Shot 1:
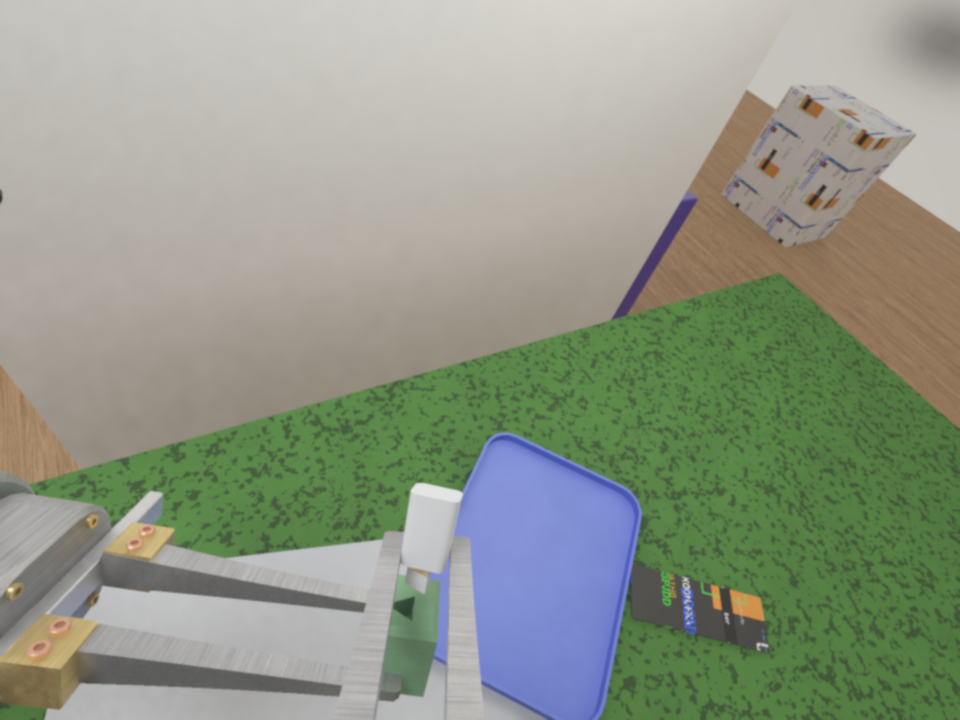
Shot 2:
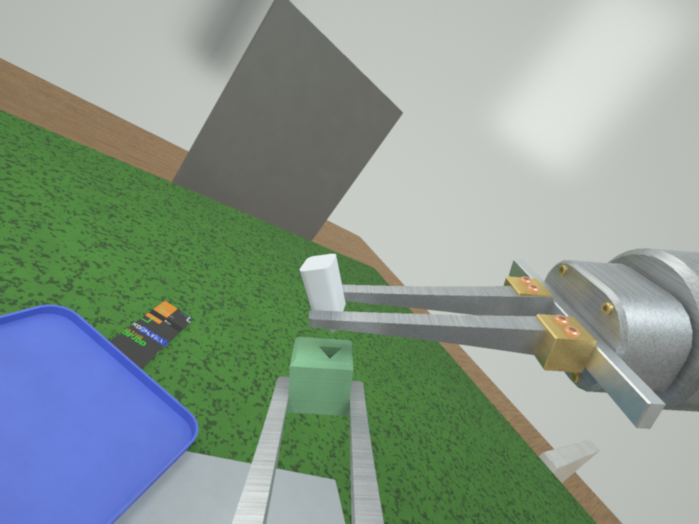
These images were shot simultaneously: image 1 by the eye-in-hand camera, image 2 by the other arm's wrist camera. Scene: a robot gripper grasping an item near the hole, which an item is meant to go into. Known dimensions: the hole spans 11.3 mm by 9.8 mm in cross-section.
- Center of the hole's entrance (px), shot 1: x=404, y=606
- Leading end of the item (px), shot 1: x=419, y=586
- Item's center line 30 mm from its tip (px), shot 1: x=435, y=500
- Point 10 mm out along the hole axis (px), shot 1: x=409, y=584
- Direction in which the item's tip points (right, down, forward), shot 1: [-0.19, 0.98, 0.03]
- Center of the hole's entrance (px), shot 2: x=330, y=350
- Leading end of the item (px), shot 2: x=334, y=327
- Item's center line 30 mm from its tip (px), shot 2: x=319, y=268
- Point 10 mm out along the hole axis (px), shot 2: x=331, y=331
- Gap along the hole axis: 0.0106 m
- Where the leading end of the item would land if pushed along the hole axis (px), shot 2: x=332, y=347
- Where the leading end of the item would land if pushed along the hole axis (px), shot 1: x=413, y=610
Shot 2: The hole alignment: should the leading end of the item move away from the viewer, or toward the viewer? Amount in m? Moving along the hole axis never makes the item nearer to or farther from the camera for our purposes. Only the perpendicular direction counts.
Toward, 0.0033 m
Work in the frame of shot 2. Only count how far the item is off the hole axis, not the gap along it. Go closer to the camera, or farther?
Closer.
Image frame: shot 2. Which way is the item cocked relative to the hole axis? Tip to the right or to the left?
Right
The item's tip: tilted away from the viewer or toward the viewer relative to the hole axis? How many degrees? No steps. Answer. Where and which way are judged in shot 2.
Away, 1°
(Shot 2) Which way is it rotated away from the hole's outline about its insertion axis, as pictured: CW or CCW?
CW
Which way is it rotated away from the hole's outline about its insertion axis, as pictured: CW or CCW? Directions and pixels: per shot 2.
CW
